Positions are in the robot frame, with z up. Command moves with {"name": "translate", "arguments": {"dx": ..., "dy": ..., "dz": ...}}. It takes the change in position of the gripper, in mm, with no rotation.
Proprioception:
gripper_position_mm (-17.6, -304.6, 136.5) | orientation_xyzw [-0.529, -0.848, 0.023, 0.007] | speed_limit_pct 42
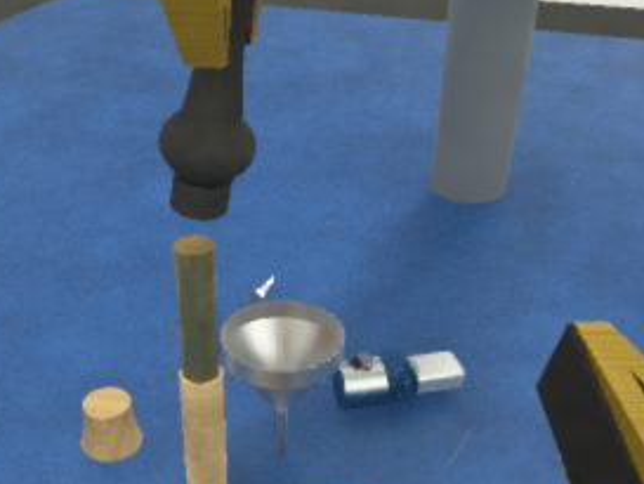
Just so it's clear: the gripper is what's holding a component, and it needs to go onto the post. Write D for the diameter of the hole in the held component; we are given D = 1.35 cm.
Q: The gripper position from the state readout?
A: (-17.6, -304.6, 136.5)
